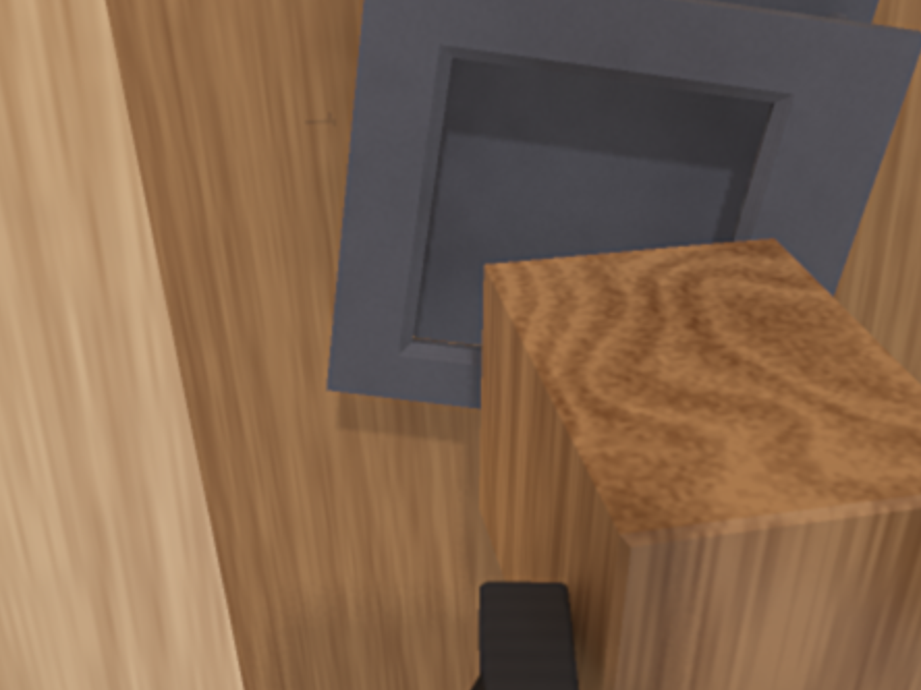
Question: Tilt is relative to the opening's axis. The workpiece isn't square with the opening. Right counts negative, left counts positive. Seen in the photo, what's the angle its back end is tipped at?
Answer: -11°
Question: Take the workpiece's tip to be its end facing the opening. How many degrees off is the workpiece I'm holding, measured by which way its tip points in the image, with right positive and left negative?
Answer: -11°
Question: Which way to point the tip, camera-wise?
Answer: Away from the camera.
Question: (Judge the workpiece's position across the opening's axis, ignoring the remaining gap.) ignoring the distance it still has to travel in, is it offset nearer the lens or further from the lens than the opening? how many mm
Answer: further from the lens, 11.2 mm
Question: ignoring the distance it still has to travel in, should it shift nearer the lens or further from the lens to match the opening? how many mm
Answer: nearer the lens, 11.2 mm
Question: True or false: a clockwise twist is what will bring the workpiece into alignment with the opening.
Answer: True
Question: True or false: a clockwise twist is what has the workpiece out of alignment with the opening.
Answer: False
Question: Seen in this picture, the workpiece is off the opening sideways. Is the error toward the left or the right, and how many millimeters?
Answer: Toward the right, 0.6 mm
